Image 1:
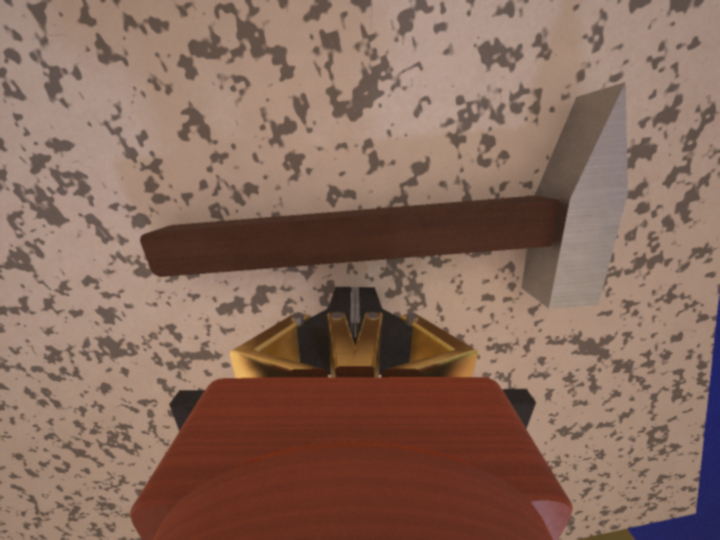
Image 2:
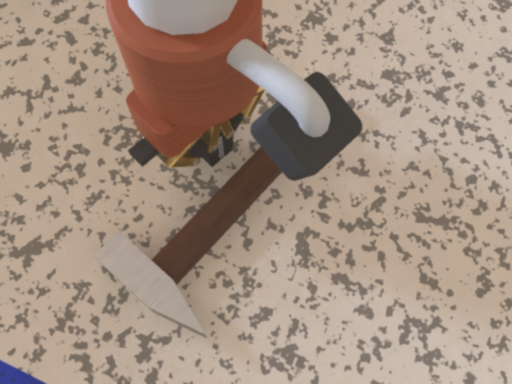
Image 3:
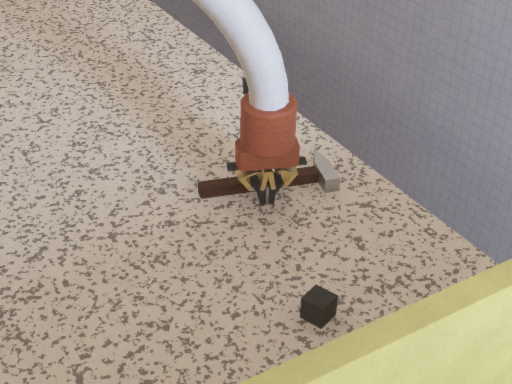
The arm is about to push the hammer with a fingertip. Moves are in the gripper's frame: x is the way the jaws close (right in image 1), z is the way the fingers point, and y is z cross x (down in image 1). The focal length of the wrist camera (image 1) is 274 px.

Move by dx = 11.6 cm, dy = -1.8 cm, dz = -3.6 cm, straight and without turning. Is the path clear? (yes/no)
yes
